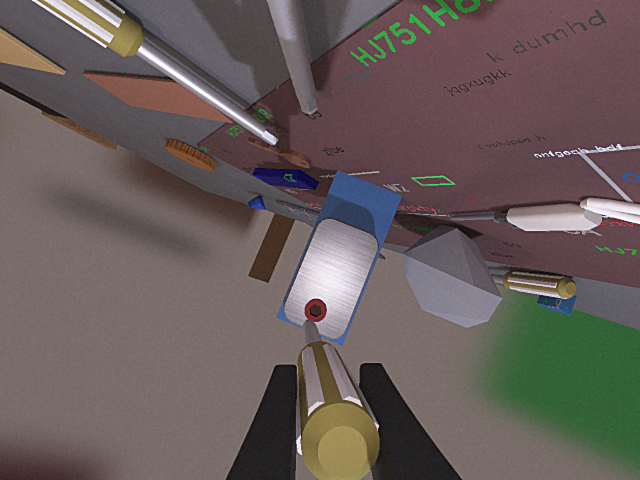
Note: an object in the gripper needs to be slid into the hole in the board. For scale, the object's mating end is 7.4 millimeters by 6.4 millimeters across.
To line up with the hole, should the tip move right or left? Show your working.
Tip at [309, 325], hole at [315, 310]
Gap along the axis ≈ 8.1 mm
Pushed straight in, it lands at [309, 323]
Its miss has a component of 5.7 px left
Scale that way ≈ 1.71 px/mm
Offset = 5.7 / 1.71 = 3.3 mm
Answer: right
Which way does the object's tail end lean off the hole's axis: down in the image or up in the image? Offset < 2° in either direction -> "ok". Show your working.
Tip at [309, 325]
50 mm back along its center line: [314, 343]
If it were straight, that would be at [303, 338]
The difference has a component of 5.4 px down in the image
At about 2.4 px/mm, that's 5.4 / 2.4 = 2.3 mm
Its tail end leans asin(2.3 / 50) = 3° that way, so its tip points up in the image
Answer: down
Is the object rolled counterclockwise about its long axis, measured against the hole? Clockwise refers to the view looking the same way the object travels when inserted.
yes
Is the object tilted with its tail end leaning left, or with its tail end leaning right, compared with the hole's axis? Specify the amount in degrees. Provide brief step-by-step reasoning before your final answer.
Tip at [309, 325]
50 mm back along its center line: [314, 343]
If it were straight, that would be at [303, 338]
The difference has a component of 10.6 px right
At about 2.33 px/mm, that's 10.6 / 2.33 = 4.5 mm
Its tail end leans asin(4.5 / 50) = 5° that way, so its tip points left
Answer: 5° right
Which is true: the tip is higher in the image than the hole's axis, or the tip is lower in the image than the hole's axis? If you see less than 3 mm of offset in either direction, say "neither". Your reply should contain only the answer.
lower
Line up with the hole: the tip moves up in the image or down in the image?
up
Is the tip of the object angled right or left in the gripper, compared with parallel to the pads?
left
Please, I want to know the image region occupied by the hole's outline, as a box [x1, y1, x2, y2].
[309, 304, 321, 317]
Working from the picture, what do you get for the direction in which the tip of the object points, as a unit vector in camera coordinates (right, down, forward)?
[-0.06, 0.07, 1.00]
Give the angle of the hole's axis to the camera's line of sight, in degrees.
5
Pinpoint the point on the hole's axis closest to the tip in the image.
[315, 311]
